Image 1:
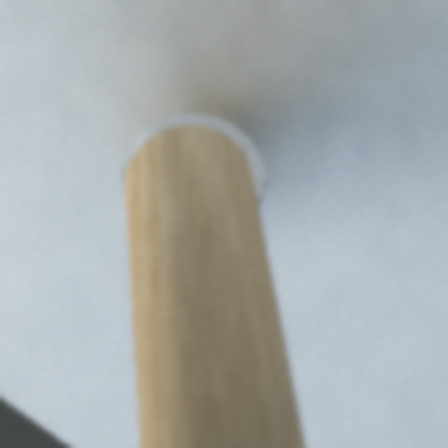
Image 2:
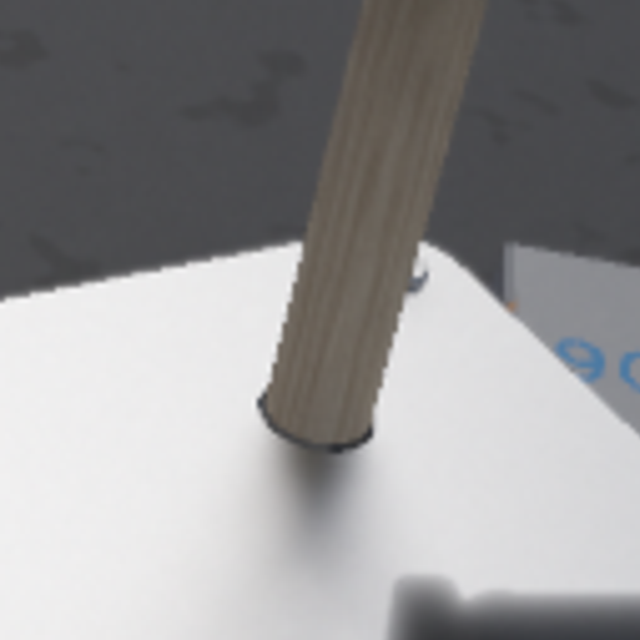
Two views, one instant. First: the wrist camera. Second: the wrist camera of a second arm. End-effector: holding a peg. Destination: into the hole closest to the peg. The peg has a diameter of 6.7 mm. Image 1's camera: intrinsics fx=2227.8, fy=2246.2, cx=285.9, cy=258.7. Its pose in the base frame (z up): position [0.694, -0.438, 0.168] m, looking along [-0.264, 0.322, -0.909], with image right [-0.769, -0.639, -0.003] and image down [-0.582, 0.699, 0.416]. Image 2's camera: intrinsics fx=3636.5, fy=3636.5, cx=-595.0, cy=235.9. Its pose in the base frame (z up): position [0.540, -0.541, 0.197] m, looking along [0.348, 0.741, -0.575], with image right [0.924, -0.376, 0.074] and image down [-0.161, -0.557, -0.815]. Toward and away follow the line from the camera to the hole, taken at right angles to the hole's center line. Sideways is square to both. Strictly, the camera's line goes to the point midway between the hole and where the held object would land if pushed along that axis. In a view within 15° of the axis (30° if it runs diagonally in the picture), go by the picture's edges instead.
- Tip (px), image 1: (189, 185)
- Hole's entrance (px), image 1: (194, 181)
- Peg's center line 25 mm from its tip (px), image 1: (219, 419)
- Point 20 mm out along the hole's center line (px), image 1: (175, 359)
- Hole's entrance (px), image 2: (316, 415)
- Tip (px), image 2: (318, 407)
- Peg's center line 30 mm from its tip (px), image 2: (419, 21)
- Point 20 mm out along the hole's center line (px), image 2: (390, 150)
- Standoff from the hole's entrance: 0.5 mm
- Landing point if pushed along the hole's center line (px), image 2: (317, 413)
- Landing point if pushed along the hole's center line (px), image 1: (189, 181)

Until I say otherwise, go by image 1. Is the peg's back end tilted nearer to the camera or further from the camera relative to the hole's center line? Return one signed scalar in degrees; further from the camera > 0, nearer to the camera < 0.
-0.6

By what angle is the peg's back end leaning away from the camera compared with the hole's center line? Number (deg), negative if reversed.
-0.6

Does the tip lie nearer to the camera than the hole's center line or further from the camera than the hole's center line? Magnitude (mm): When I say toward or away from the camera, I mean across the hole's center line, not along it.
Further, 0.1 mm

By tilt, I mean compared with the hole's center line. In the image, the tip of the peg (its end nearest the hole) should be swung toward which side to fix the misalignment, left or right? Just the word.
right

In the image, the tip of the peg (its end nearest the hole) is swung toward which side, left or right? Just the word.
left

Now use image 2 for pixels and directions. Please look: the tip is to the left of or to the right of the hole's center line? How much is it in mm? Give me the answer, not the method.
0.0 mm

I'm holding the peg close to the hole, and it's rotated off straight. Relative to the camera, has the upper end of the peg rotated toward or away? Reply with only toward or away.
toward

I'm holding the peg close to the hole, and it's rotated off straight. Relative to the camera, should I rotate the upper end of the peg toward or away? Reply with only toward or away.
away
